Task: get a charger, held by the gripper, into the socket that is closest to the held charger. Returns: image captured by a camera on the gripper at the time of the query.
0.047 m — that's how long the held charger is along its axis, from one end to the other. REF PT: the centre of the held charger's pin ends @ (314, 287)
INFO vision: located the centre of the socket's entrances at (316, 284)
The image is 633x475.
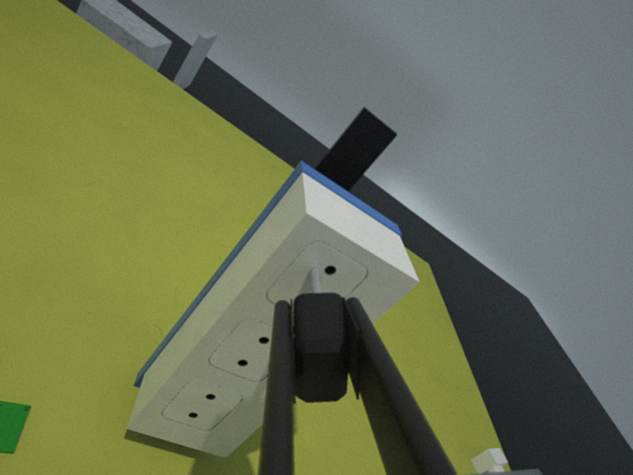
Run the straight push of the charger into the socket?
No. Roll the charger 37 degrees clockwise, as seen from its rear end. Shift the charger 0.9 mm to the right and 1.2 mm toward the viewer. Then guide it straight in.
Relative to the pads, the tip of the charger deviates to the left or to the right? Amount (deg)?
1 degree right
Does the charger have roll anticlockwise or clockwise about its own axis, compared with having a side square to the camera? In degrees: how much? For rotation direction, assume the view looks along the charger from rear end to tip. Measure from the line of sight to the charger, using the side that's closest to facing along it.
4 degrees clockwise
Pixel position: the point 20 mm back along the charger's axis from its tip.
(317, 320)
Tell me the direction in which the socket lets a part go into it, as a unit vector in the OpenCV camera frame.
[-0.07, -0.56, 0.83]
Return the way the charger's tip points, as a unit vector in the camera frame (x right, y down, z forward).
[-0.06, -0.55, 0.84]
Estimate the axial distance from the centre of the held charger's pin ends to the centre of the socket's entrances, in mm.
0.3
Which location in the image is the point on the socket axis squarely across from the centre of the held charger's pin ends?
(316, 285)
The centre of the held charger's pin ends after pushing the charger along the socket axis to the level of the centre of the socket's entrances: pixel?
(314, 286)
